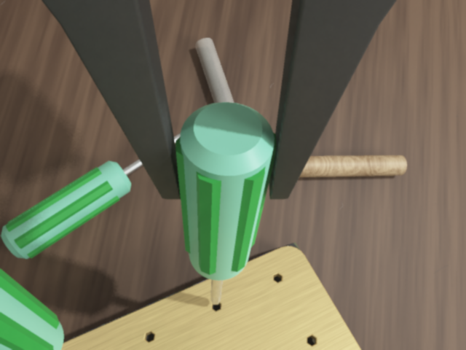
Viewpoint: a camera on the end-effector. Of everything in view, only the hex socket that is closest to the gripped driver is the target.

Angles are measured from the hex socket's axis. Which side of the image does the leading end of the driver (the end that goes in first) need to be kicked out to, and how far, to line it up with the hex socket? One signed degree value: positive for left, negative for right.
-2°
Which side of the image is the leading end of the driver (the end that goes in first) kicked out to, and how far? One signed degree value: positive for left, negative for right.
2°
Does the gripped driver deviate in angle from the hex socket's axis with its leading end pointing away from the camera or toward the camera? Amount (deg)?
Away, 1°
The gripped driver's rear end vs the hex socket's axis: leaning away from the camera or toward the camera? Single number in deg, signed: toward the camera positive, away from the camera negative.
1
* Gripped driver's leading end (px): (215, 300)
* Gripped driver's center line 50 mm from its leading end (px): (218, 257)
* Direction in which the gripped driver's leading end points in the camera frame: [-0.06, 0.56, 0.83]
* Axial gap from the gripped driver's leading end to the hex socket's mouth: 6.8 mm
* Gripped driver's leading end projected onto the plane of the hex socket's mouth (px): (215, 304)
